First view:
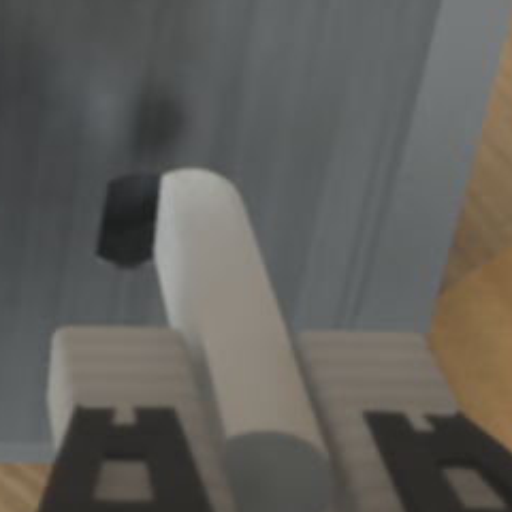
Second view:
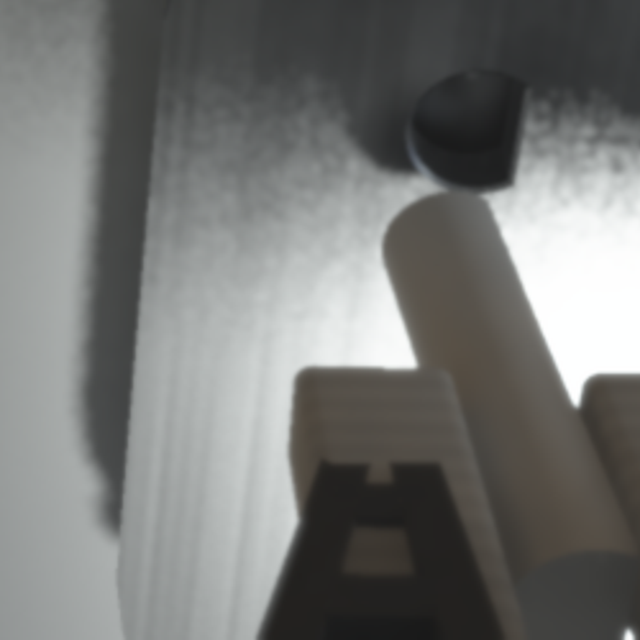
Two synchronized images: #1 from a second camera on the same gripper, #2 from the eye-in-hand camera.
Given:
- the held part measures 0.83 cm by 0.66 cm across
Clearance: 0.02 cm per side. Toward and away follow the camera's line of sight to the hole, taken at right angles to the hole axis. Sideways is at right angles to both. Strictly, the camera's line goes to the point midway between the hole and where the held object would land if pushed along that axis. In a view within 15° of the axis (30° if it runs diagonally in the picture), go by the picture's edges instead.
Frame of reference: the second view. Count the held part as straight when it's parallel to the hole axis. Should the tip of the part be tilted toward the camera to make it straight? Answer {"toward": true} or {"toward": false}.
{"toward": false}

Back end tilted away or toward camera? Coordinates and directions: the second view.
away

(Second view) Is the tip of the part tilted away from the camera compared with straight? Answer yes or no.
no

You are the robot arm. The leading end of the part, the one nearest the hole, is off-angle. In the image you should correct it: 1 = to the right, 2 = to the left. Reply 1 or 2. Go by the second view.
1

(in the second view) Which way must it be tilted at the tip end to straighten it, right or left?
right

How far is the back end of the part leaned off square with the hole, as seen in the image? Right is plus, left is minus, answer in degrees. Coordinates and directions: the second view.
7°

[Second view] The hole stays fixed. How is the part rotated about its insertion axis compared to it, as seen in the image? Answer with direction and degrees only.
counterclockwise 2 degrees

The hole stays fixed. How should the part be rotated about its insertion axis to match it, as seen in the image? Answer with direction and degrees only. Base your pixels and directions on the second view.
clockwise 2 degrees

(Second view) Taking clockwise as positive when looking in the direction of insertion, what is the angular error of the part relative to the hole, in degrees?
-2°

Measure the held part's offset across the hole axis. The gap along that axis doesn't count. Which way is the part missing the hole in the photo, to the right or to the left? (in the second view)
It's missing it to the left.

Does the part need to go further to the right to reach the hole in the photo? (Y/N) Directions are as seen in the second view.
Y

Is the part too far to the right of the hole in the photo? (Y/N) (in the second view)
N

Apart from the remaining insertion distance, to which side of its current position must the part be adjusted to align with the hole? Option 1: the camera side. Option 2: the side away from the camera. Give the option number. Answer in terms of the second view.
1
